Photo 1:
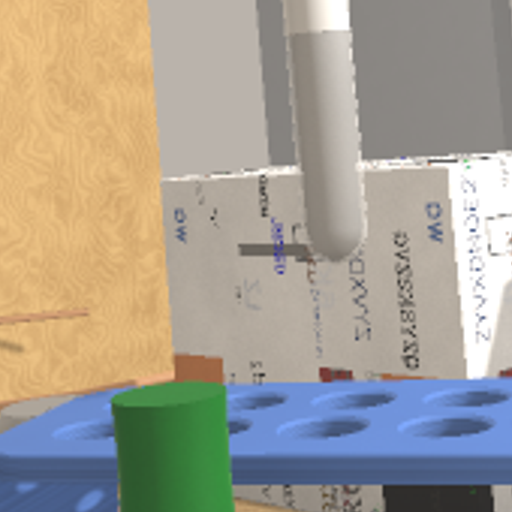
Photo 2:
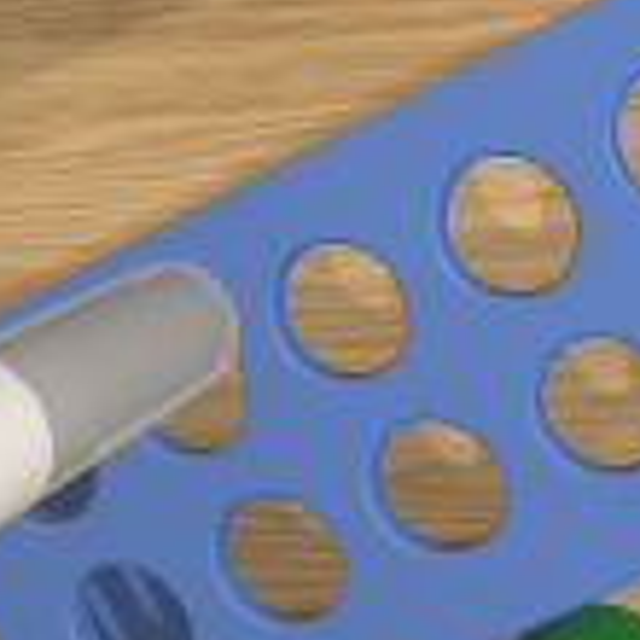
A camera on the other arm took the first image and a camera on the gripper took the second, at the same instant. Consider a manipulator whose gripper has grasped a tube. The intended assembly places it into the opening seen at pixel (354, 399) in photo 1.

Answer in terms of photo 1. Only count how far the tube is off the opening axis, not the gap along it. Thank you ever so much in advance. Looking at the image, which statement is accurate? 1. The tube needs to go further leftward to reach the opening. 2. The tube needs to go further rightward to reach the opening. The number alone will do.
2
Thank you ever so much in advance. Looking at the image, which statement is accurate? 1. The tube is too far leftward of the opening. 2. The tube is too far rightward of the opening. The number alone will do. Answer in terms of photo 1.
1
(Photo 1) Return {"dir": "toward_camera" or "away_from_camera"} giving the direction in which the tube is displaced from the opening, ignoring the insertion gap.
{"dir": "away_from_camera"}
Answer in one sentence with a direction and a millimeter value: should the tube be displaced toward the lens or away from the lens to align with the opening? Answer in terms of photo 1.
It should be displaced 8 mm toward the lens.
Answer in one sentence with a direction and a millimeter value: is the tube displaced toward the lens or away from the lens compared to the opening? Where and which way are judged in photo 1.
It is displaced 8 mm away from the lens.
